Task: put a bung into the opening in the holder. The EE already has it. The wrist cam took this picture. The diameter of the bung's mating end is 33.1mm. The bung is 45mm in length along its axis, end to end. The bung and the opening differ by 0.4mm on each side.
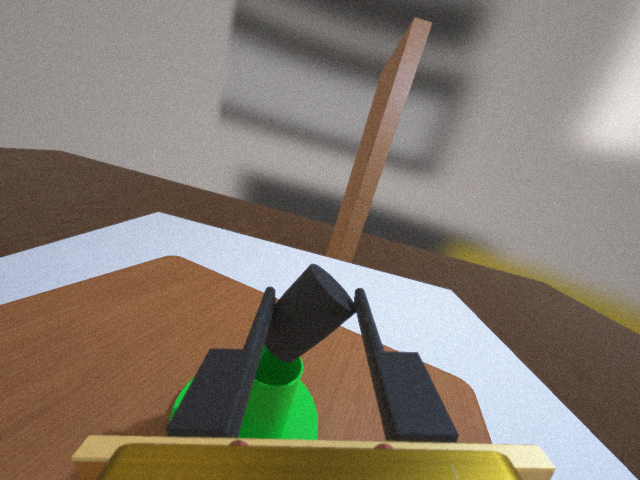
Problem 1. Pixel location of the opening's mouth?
(273, 361)

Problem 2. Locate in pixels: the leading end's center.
(278, 340)

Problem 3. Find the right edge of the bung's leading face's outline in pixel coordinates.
(296, 355)

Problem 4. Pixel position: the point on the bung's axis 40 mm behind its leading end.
(327, 292)

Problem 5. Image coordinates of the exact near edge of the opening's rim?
(267, 384)

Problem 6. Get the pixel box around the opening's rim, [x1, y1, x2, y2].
[244, 341, 301, 385]

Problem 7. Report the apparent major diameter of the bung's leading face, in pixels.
51 px

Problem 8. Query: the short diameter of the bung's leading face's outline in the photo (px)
25 px

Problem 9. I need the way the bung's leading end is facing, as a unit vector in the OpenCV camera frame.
[-0.69, 0.70, 0.17]

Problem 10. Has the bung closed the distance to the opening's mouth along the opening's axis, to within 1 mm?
no

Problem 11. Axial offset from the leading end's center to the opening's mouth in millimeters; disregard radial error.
16.8 mm

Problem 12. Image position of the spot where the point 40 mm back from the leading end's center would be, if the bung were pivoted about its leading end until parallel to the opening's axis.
(294, 277)

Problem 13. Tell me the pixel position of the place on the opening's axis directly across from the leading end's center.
(279, 338)

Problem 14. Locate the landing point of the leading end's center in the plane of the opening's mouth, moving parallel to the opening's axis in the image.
(271, 363)

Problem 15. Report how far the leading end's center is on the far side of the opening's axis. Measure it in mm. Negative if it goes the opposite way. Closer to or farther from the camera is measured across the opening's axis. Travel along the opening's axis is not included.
-1.8

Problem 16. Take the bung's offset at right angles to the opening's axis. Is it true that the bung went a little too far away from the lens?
No

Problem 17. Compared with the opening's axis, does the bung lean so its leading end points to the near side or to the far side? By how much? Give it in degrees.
near side, 6°

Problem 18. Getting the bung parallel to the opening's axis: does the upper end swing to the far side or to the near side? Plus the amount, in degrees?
near side, 6°

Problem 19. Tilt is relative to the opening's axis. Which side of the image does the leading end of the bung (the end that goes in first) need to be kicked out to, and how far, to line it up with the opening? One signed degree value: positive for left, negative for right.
-29°

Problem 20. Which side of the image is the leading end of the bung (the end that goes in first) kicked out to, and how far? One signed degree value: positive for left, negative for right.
29°
